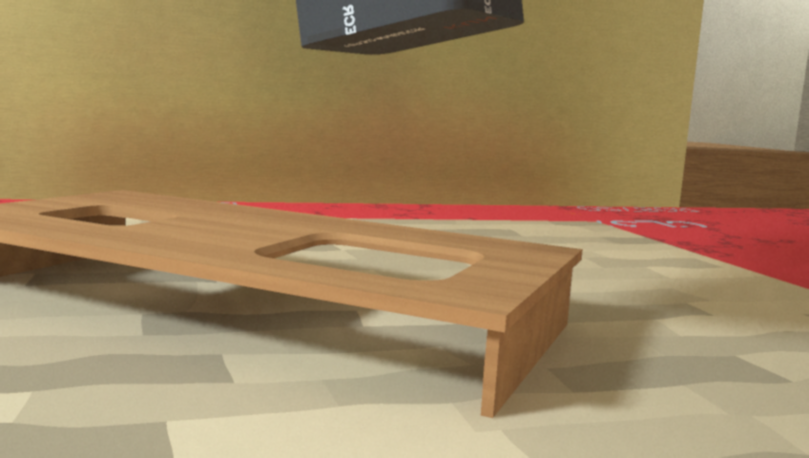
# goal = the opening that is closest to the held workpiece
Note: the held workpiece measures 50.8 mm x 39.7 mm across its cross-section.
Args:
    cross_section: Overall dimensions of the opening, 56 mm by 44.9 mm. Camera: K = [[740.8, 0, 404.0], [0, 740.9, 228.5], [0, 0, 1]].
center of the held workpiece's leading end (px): [413, 35]
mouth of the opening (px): [372, 253]
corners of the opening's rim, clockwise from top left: [249, 253], [327, 231], [484, 253], [432, 281]
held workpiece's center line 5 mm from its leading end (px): [411, 16]
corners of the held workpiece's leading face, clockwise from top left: [292, 47], [460, 6], [531, 23], [378, 56]
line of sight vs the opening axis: 78°
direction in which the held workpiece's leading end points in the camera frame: [0.11, 0.99, 0.09]
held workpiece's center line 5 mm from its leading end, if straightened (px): [414, 15]
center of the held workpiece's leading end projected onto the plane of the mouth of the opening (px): [399, 264]
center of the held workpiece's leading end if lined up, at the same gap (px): [383, 37]
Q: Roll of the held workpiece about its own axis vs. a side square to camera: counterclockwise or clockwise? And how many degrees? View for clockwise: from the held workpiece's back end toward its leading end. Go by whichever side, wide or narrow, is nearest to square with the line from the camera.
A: 31° clockwise
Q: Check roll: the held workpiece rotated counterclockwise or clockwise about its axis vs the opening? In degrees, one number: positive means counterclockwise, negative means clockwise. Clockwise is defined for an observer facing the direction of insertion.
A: -10
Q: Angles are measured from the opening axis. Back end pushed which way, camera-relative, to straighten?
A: Toward the camera.
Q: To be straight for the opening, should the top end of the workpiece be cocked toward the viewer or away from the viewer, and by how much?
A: Toward the viewer, 5°
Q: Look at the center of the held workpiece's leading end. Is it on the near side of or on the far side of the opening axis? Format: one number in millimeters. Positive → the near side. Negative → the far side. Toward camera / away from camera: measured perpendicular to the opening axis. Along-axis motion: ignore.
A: 13.2
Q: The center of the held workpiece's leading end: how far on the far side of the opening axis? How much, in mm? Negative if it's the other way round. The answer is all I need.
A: -13.2
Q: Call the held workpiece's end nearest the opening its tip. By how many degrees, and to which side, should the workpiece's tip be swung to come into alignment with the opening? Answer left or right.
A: 10 degrees, left
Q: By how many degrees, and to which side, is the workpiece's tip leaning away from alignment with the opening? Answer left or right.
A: 10 degrees, right
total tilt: 11°
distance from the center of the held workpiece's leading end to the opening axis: 15.5 mm
